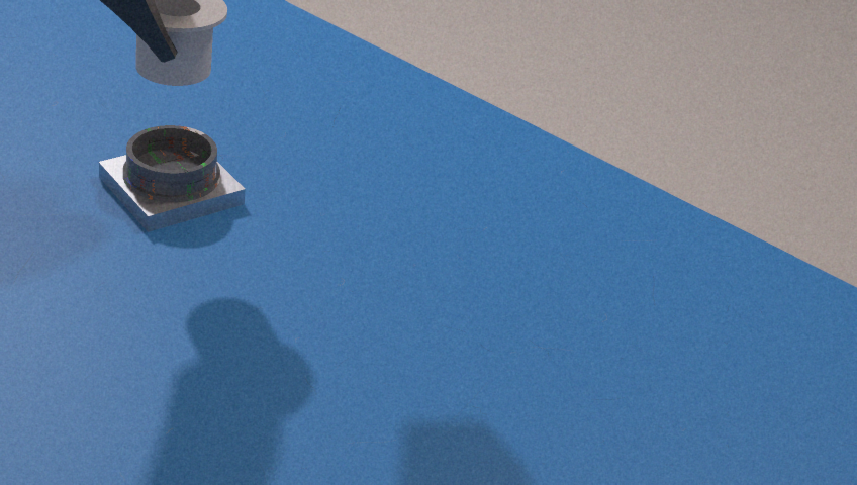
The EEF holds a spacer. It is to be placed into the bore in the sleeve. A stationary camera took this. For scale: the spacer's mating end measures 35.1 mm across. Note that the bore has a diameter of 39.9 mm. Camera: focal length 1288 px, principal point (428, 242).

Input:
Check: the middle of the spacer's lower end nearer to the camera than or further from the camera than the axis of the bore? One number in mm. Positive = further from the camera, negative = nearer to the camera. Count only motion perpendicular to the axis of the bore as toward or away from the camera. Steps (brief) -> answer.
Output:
Bottom at (173, 68), bore at (172, 148)
Gap along the axis ≈ 56.2 mm
Pushed straight in, it lands at (172, 167)
Its miss has a component of 18.9 px nearer to the camera
Scale that way ≈ 1.07 px/mm
Offset = 18.9 / 1.07 = 17.7 mm
Answer: -17.7
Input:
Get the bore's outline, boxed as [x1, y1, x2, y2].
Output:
[132, 128, 211, 169]
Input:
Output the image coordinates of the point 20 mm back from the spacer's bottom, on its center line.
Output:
(174, 29)
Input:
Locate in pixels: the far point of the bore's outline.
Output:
(172, 128)
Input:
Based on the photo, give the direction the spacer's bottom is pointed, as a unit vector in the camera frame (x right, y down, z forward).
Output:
[-0.14, 0.82, 0.56]
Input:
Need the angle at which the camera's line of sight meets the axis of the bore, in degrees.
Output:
58
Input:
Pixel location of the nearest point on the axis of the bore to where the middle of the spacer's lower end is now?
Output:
(173, 50)
